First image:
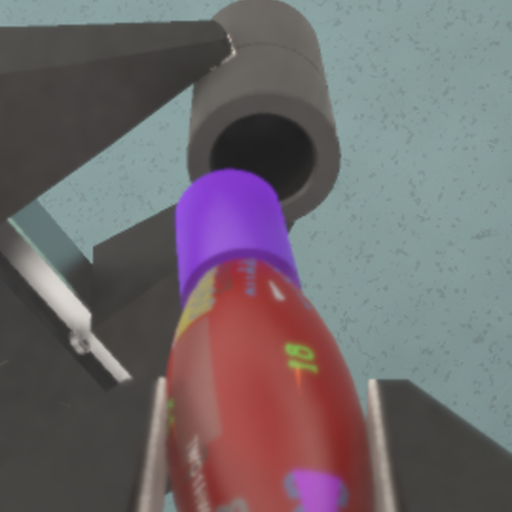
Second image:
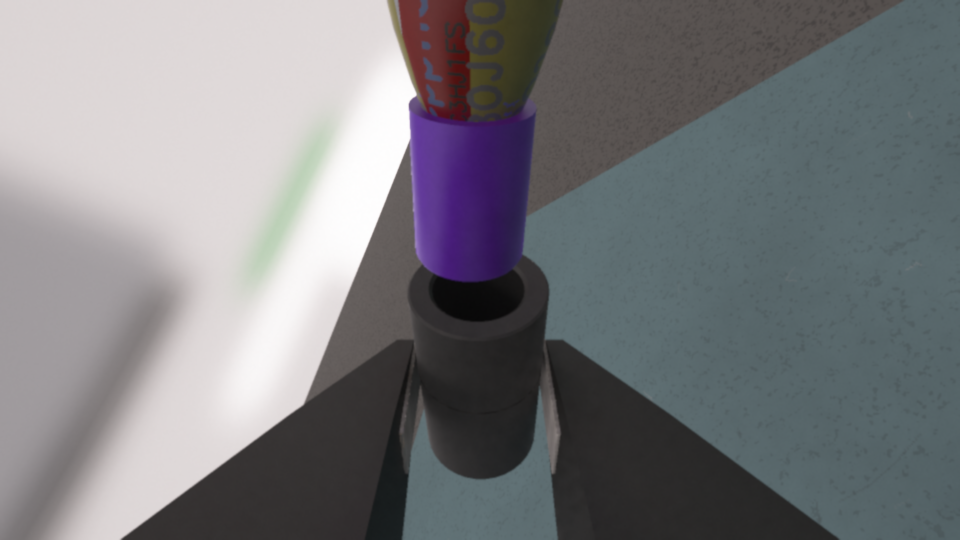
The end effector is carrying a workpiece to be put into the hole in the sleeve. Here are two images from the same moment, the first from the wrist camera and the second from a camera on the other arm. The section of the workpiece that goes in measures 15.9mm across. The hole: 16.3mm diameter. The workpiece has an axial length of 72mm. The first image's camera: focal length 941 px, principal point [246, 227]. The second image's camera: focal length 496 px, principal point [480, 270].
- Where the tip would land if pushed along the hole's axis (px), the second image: [471, 310]
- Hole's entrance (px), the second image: [478, 285]

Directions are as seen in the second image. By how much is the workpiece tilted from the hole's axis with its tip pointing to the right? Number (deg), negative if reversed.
-3

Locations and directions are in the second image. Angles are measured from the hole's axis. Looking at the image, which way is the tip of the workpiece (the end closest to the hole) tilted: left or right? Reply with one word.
left
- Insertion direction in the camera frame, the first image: [-0.01, -0.53, 0.85]
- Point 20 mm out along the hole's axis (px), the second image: [476, 186]

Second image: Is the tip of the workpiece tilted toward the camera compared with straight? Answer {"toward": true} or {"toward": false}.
{"toward": true}

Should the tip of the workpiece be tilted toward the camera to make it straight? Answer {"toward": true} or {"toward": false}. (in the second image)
{"toward": false}
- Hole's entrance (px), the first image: [263, 162]
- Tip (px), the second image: [469, 251]
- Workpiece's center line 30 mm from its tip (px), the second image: [473, 32]
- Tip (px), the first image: [227, 214]
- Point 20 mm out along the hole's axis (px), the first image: [267, 228]

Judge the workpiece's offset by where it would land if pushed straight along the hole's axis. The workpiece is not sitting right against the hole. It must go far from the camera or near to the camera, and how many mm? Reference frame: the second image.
Far from the camera, by 6 mm.
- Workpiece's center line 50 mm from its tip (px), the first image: [268, 455]
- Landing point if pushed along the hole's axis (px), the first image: [228, 174]
